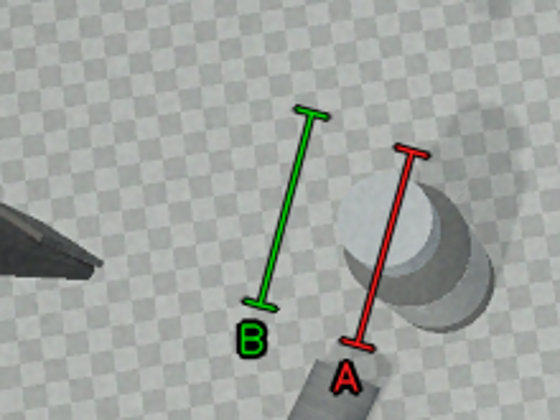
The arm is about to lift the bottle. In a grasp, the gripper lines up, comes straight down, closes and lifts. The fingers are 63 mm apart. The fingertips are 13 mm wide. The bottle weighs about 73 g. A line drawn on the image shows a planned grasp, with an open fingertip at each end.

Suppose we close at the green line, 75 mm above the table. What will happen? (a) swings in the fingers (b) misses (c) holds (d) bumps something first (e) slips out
b
